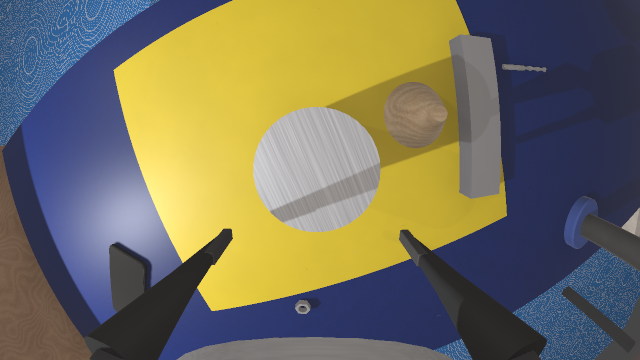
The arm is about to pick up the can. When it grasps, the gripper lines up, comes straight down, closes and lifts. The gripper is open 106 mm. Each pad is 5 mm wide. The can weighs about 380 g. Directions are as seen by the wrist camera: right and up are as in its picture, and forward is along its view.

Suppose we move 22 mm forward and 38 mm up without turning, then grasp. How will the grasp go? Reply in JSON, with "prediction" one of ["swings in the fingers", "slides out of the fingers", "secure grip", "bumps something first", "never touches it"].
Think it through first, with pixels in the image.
Open fingertips: (241, 174) and (390, 175)
Their height above the table: 80 mm
Way in: clear.
The fingers overlap it by 30 mm from their tips.
Width at the pads: 72 mm
Once gripped, the pads press on it about 10° from head-on.
Weight: about 380 g
Center of mass: (316, 159), 7 mm horizontally from the middle of where it's gripped
The pads can hold that.
Answer: {"prediction": "secure grip"}

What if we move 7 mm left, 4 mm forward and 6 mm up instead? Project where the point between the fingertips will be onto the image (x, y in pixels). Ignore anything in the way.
(304, 225)

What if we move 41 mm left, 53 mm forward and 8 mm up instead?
(267, 212)

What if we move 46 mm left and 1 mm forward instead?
(243, 234)

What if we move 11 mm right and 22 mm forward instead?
(332, 229)

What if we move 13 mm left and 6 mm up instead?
(293, 226)

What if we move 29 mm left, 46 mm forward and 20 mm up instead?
(280, 197)

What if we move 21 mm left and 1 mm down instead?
(281, 238)
